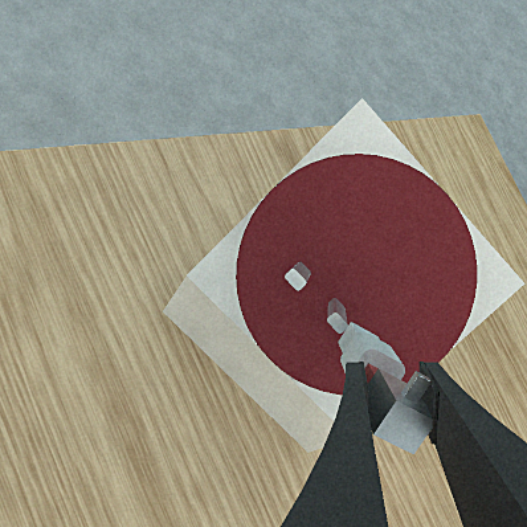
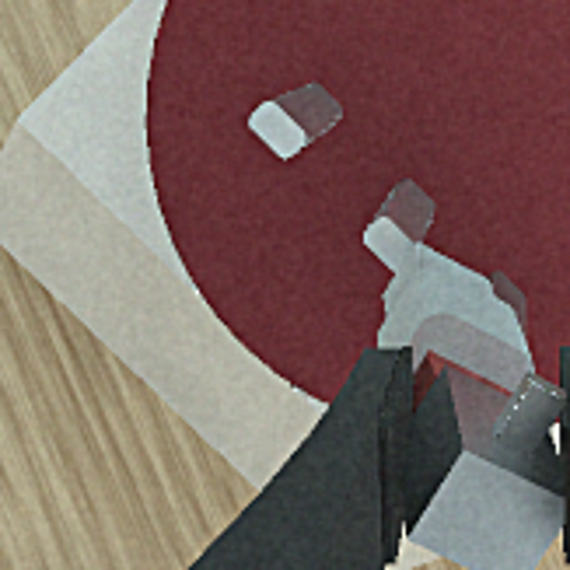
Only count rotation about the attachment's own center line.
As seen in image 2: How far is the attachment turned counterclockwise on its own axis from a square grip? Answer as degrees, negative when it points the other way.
-32
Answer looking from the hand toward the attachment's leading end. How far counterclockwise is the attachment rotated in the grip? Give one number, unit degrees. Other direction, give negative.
-32
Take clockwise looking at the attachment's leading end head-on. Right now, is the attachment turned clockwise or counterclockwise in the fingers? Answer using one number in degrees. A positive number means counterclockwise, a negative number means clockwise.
32
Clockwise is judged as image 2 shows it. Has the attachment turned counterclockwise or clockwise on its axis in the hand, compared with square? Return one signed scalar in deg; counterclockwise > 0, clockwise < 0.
-32
